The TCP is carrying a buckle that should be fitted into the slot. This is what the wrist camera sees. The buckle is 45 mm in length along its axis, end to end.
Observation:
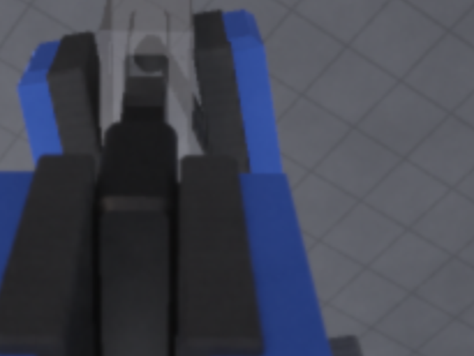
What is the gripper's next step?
It's lined up and straight, so slide it straight in.
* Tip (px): (145, 141)
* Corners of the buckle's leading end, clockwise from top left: (125, 76), (166, 76), (165, 203), (126, 202)
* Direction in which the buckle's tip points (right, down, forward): [0.02, -0.35, 0.94]
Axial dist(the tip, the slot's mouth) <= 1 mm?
No
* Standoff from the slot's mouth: 0.0055 m
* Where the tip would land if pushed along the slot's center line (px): (146, 126)
